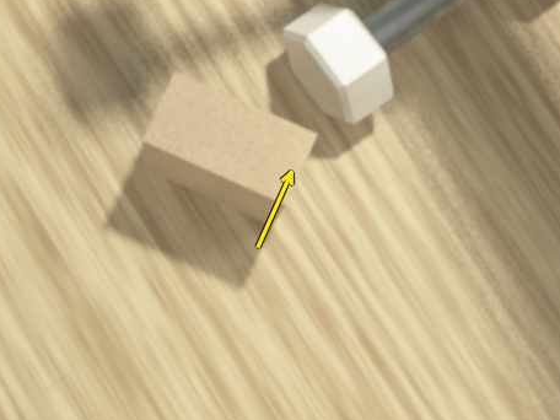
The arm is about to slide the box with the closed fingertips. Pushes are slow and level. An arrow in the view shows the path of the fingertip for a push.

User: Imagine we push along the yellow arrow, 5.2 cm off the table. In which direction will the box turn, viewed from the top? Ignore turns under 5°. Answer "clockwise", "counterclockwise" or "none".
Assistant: counterclockwise

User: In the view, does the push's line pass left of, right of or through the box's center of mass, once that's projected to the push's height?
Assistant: Right of it

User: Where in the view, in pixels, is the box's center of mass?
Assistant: [225, 151]

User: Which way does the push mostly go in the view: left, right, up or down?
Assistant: up
